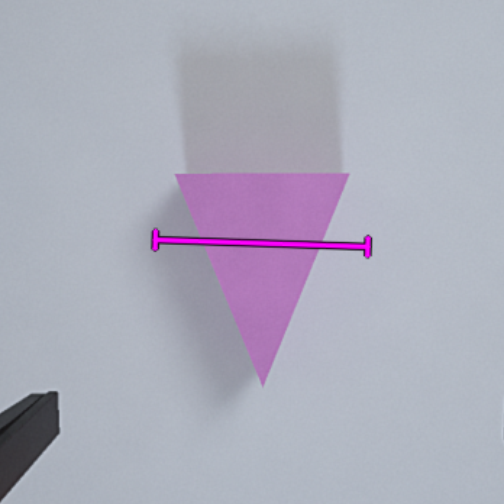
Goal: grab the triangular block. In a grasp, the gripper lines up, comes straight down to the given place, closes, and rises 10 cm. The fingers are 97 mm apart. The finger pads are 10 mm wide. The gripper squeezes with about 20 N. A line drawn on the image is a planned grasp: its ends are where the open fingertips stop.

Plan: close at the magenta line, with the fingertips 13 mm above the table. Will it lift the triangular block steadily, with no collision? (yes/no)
yes
